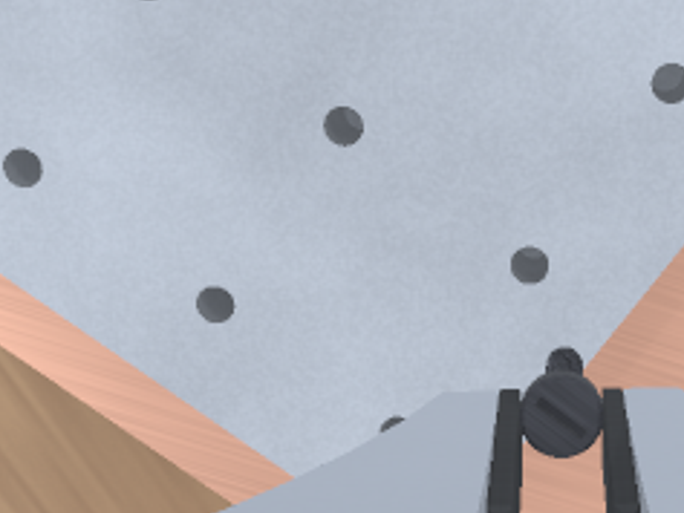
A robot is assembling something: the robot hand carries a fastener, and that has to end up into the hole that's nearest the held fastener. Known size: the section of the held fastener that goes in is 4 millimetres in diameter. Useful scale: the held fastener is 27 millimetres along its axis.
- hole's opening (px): (529, 265)
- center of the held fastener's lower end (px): (564, 364)
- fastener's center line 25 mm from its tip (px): (561, 413)
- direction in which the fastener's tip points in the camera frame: [0.00, -0.18, 0.98]
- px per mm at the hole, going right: 7.4

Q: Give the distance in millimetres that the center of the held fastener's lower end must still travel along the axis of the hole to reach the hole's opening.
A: Unclear when looking along the axis: roughly 25 to 45 mm. A look from the side would help.
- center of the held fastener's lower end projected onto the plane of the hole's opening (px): (569, 276)
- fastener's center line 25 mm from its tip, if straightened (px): (559, 443)
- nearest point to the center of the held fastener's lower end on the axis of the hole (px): (513, 350)

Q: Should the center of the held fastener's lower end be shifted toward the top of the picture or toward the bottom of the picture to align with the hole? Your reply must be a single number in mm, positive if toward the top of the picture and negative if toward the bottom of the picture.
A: 1.5

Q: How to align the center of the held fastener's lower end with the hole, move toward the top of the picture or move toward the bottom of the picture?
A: up

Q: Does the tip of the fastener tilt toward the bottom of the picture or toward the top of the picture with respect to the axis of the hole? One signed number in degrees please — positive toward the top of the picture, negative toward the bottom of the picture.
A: -6.4

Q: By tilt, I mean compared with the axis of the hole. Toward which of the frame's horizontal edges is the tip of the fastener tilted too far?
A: Toward the bottom edge
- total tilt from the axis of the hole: 6.4°
